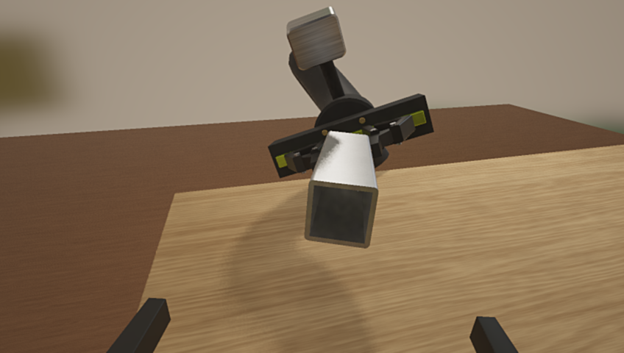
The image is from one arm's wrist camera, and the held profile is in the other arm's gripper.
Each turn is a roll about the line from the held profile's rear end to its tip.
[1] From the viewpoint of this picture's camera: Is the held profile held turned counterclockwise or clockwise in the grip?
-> Clockwise

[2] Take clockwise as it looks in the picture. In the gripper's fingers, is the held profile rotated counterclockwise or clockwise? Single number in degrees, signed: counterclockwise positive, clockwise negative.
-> -24

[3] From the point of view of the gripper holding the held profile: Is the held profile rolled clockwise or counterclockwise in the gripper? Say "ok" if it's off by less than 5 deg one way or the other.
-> Counterclockwise
